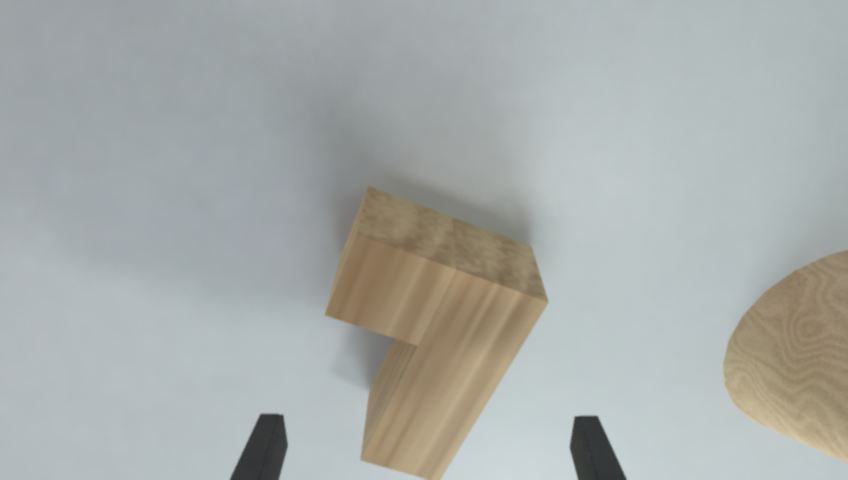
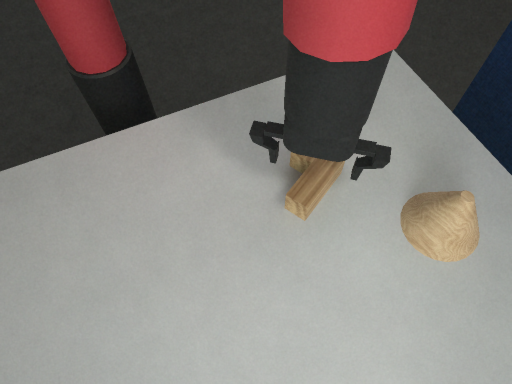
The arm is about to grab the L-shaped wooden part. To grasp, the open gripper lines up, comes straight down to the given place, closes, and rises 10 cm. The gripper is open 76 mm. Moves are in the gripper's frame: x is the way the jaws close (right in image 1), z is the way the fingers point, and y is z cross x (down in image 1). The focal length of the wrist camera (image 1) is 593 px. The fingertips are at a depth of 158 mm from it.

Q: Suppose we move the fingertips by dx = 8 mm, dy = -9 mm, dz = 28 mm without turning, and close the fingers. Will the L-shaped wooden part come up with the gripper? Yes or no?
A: Yes

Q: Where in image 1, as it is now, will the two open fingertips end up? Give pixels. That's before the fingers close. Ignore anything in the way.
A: [329, 337] and [583, 339]

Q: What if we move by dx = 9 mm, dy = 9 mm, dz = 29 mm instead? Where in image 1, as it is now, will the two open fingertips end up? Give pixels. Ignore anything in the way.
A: [336, 379] and [576, 380]
